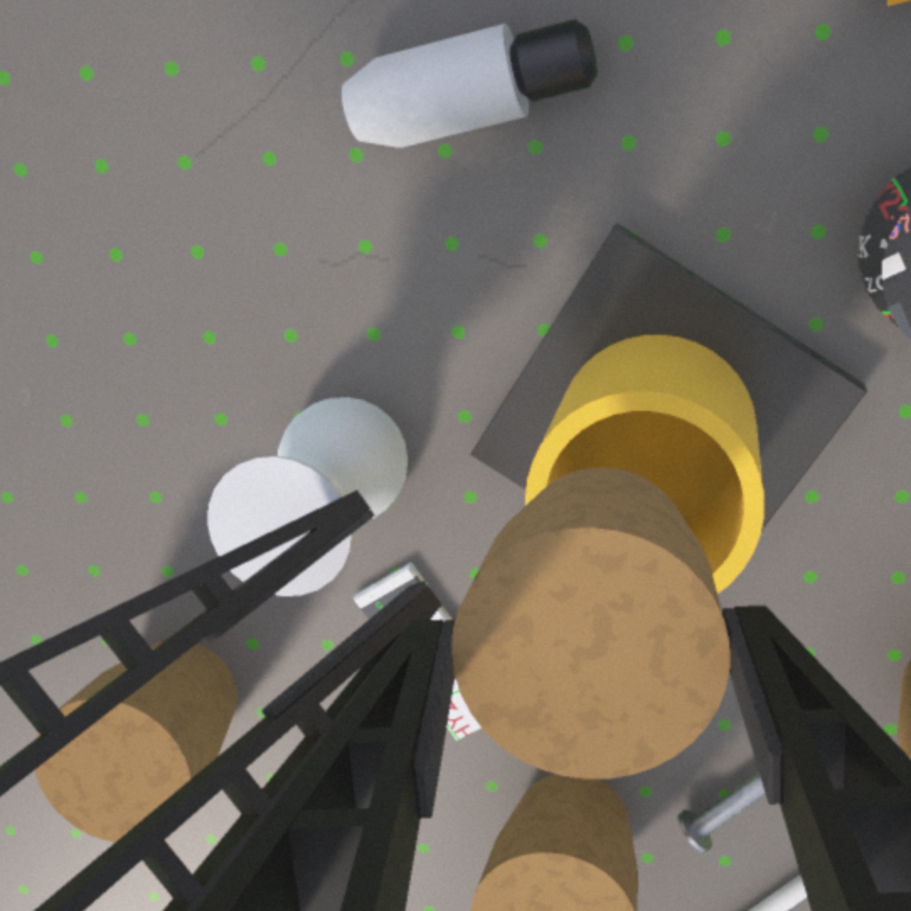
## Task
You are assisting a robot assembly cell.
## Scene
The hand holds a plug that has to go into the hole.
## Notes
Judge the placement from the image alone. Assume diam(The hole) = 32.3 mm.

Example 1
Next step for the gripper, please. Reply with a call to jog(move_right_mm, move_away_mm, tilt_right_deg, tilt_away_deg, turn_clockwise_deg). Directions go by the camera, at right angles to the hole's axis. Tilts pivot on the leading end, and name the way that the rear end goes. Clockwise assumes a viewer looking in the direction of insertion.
jog(4.8, -1.3, -3, 1, 0)
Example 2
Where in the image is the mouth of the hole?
[643, 506]
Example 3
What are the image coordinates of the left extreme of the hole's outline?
[546, 486]
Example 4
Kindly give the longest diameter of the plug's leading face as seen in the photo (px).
172
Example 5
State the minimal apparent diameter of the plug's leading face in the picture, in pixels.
159
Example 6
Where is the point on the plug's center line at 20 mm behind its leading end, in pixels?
[595, 605]
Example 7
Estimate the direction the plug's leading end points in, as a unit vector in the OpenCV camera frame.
[0.09, -0.32, 0.94]
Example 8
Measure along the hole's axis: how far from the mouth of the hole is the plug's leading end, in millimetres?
17.8 mm
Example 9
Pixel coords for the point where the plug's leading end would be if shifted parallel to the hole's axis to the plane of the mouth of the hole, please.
[612, 508]
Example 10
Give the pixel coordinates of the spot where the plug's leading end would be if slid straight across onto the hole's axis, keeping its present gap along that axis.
[635, 548]
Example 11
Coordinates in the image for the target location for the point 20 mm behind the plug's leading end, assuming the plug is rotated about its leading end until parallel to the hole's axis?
[588, 605]
